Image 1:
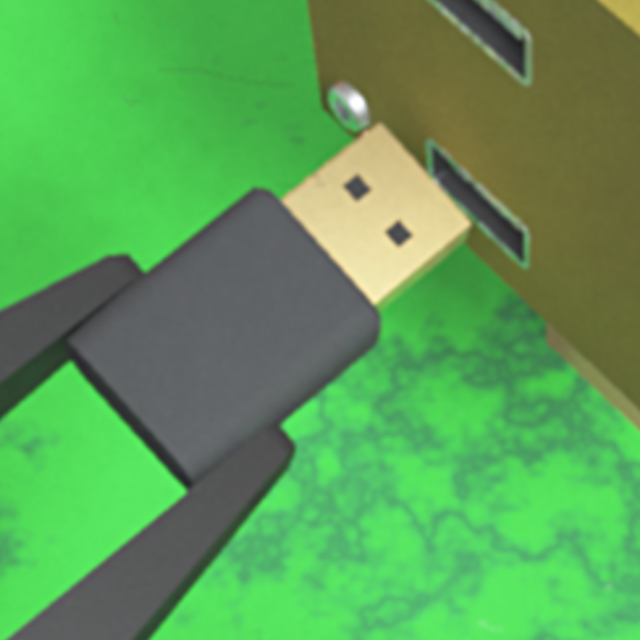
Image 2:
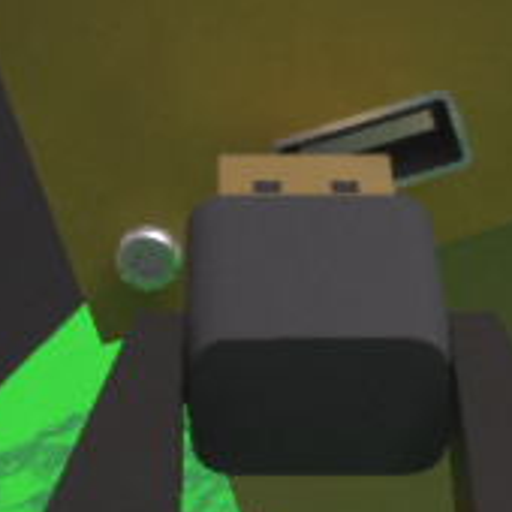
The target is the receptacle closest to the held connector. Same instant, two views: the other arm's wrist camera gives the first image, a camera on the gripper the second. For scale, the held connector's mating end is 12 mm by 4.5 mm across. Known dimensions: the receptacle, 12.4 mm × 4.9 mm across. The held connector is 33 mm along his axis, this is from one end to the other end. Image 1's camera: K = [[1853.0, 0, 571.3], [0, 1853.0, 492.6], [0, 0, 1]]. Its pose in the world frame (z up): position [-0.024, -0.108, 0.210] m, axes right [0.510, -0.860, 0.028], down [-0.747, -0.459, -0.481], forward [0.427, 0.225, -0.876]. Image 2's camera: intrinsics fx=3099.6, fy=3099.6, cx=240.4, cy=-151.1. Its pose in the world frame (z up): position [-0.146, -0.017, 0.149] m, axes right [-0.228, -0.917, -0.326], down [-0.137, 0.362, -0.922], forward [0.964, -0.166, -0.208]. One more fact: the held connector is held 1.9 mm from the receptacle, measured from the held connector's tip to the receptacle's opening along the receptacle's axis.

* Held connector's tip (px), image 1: [423, 180]
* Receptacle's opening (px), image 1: [477, 203]
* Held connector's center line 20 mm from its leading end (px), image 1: [249, 322]
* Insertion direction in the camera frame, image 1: [0.74, -0.58, 0.34]
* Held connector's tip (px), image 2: [302, 183]
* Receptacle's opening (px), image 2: [370, 154]
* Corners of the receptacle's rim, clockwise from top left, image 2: [276, 148], [443, 96], [465, 159], [298, 210]
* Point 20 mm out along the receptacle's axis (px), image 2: [365, 258]
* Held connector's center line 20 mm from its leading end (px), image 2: [312, 310]
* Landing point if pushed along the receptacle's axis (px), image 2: [303, 173]
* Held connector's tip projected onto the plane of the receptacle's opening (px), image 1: [440, 169]
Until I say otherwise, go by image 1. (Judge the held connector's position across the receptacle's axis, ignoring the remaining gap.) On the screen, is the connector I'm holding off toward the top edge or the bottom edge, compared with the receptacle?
top
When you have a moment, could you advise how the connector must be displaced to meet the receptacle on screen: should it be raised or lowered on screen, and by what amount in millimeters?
Lowered, 4.2 mm
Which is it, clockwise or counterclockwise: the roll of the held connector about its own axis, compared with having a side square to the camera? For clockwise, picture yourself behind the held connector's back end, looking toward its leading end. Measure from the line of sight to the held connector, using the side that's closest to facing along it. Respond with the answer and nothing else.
Counterclockwise
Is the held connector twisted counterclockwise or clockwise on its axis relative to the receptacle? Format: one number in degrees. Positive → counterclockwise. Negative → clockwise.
-19.4
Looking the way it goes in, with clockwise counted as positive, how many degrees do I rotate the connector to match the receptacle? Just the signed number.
-19.4
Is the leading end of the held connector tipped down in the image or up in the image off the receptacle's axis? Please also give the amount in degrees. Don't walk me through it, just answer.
4.7° up
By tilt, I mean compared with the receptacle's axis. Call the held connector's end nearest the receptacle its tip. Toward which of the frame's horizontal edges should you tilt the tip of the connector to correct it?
Toward the bottom edge
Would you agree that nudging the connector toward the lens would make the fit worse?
No
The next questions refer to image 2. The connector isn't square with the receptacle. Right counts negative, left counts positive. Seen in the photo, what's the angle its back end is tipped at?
-4.2°
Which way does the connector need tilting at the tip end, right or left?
Right
